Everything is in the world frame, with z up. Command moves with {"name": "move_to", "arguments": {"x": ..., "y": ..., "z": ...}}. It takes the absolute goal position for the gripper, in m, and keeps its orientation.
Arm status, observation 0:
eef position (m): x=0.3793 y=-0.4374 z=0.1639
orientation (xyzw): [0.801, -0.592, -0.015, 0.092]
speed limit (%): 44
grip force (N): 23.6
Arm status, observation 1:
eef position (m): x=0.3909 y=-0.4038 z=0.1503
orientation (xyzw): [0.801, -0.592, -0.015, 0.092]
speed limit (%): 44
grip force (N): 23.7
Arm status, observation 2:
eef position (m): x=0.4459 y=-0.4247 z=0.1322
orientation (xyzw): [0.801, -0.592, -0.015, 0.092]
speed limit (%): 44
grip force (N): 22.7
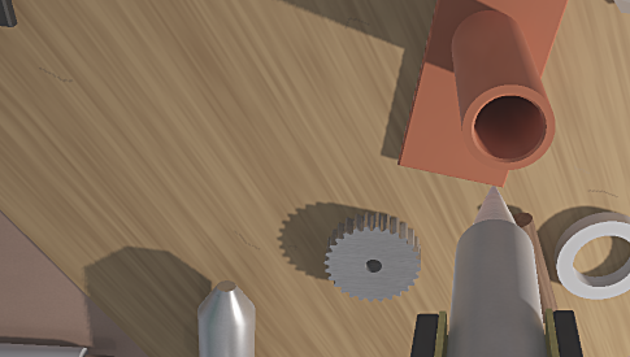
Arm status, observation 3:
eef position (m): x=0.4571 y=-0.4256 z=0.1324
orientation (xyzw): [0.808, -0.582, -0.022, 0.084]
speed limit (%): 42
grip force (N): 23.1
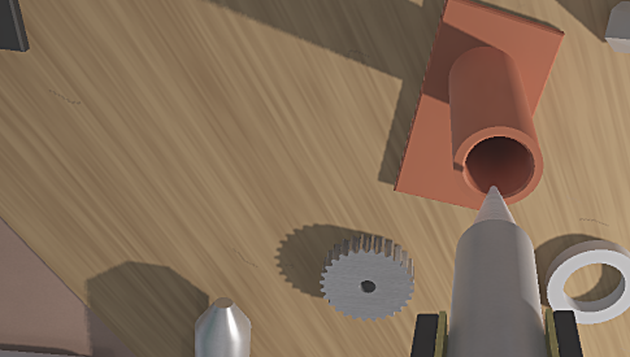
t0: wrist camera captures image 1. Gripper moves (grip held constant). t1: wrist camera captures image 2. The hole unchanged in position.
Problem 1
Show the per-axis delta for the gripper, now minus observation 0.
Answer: x=0.0778 y=0.0118 z=-0.0315

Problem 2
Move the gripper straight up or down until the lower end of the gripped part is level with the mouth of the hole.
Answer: {"name": "move_to", "arguments": {"x": 0.4571, "y": -0.4256, "z": 0.1284}}

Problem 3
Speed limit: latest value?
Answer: 42%
